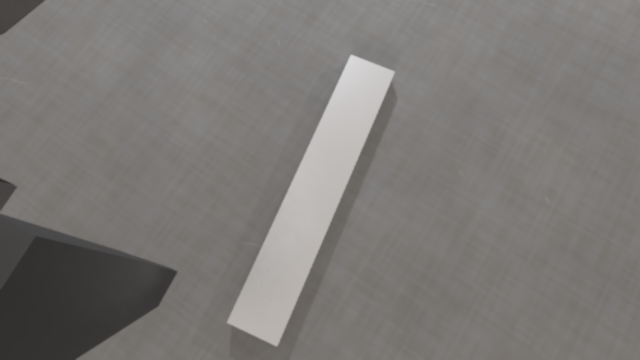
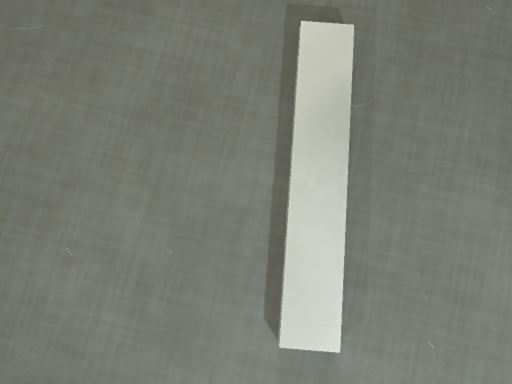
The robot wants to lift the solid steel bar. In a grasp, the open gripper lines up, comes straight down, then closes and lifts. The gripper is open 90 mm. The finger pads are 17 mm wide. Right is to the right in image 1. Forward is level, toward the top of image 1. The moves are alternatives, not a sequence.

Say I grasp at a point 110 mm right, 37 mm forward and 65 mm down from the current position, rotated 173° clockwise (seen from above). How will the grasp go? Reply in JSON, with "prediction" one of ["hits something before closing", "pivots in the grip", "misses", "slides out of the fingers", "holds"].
{"prediction": "holds"}

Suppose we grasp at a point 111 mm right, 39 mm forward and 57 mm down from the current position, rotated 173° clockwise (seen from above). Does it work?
No

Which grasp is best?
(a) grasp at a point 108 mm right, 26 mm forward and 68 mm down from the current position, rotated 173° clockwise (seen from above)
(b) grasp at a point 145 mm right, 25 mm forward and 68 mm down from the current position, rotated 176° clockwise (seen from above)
(a)

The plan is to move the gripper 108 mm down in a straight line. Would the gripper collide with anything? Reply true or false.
true

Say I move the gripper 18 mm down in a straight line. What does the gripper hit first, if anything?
Nothing

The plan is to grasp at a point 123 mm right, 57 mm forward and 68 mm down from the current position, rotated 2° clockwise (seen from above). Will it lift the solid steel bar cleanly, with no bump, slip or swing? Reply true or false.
true

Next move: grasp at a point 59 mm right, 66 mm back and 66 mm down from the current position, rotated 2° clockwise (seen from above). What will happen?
The fingers miss it, and close on air.

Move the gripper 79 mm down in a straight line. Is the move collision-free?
No.

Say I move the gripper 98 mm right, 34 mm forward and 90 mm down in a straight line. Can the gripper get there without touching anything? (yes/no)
no

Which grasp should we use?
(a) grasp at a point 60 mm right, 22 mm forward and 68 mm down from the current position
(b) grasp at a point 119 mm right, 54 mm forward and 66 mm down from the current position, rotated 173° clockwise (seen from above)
(b)

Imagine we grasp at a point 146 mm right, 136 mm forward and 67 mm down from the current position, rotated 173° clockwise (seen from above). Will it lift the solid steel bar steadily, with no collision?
No.
